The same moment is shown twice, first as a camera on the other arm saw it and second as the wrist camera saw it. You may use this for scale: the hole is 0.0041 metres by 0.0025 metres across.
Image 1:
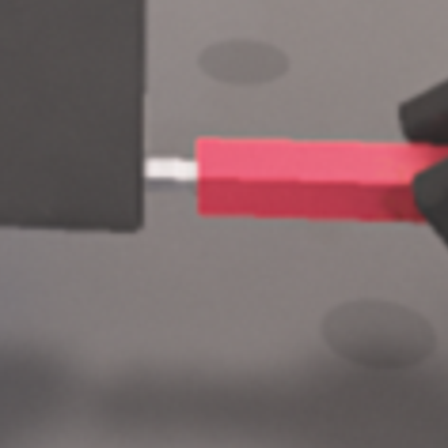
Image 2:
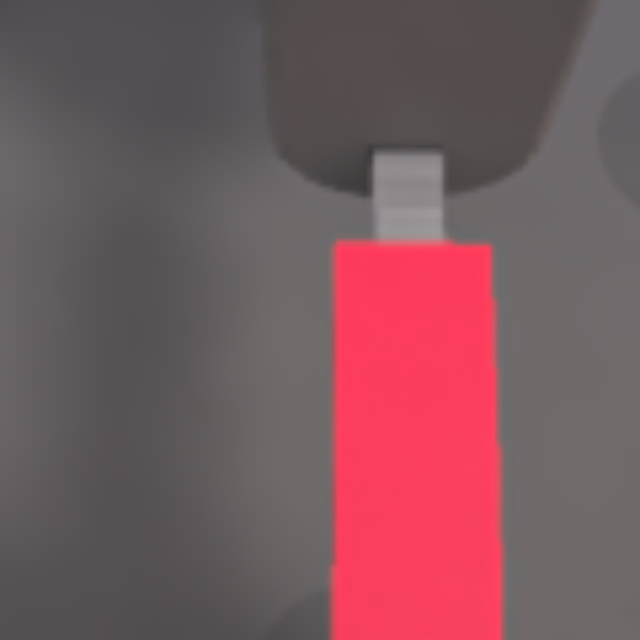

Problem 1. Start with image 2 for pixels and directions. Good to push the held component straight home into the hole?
Yes. It's lined up and straight, so guide it straight in.

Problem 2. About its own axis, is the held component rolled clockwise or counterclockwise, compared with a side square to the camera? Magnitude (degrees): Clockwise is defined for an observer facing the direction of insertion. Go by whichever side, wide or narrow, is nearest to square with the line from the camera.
Unclear from this view: somewhere between 27.0 degrees clockwise and 11.0 degrees counterclockwise. I'd look again from closer, or from another side.
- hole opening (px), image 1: (144, 175)
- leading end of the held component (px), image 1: (145, 175)
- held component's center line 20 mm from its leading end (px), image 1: (314, 180)
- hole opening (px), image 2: (404, 156)
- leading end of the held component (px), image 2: (406, 159)
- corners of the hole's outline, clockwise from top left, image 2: (369, 147), (442, 147), (438, 166), (367, 165)
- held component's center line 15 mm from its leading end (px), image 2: (411, 420)
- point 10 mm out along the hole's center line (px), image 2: (407, 326)
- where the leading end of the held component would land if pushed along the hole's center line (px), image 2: (406, 156)
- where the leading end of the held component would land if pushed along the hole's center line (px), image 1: (144, 175)
